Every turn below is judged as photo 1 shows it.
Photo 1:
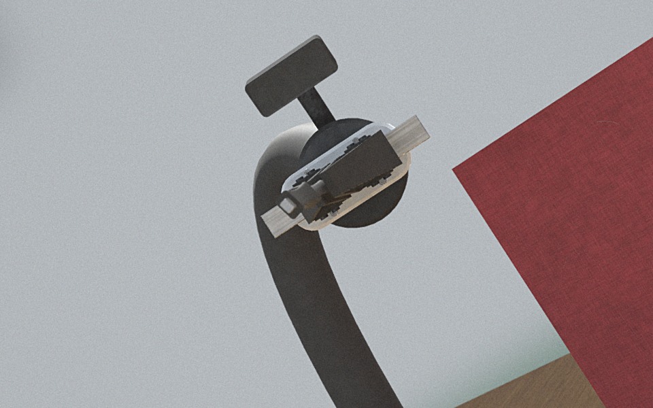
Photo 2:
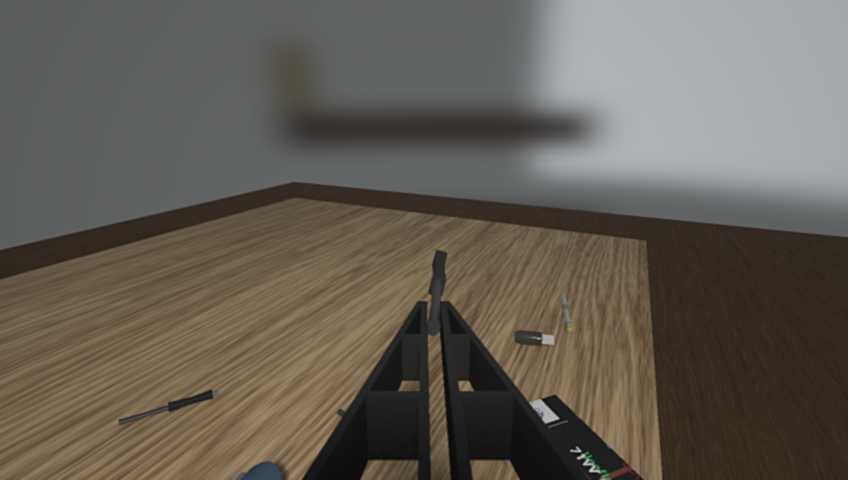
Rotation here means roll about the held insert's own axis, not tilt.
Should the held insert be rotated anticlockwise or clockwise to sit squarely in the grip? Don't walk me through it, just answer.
clockwise
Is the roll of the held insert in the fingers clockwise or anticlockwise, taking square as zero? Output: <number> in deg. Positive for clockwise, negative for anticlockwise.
-14
